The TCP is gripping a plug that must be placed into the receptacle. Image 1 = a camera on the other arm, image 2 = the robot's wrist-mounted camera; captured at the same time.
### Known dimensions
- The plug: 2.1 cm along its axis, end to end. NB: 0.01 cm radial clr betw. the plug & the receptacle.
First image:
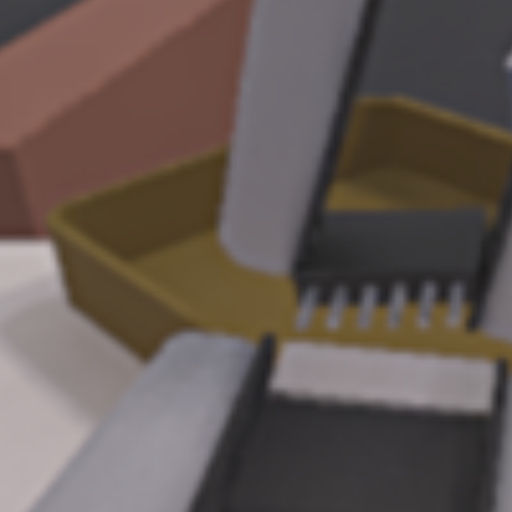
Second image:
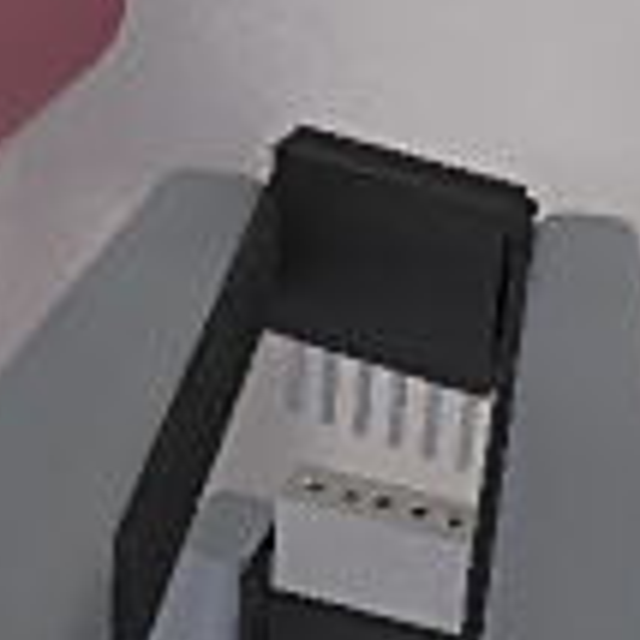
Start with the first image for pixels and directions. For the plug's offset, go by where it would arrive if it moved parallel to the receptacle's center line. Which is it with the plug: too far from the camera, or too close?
Too close to the camera, 1.1 mm.
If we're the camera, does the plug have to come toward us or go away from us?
away from us
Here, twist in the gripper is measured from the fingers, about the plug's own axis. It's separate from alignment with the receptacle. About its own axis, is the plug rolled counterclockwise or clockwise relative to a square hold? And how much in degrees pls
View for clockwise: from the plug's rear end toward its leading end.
clockwise, 19°
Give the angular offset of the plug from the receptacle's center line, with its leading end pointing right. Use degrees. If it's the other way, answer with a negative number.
0
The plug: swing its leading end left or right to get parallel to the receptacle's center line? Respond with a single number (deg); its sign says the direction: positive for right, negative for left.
0
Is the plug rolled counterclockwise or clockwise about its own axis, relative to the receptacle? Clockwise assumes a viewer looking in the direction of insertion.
clockwise
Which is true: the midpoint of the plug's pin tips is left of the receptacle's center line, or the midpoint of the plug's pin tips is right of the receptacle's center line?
left
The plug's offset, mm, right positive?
-2.0 mm
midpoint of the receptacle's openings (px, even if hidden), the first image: (389, 375)
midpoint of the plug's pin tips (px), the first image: (377, 323)
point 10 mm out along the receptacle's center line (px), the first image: (403, 319)
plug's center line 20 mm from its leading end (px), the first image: (403, 228)
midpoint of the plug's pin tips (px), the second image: (377, 438)
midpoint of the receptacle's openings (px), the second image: (402, 506)
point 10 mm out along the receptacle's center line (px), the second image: (414, 383)
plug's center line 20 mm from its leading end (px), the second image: (398, 173)
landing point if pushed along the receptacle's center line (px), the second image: (370, 512)
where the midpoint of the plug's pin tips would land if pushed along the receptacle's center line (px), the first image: (368, 357)
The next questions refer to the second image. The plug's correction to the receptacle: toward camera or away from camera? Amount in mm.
Away from camera, 0.8 mm.
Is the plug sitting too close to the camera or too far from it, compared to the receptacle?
Too close
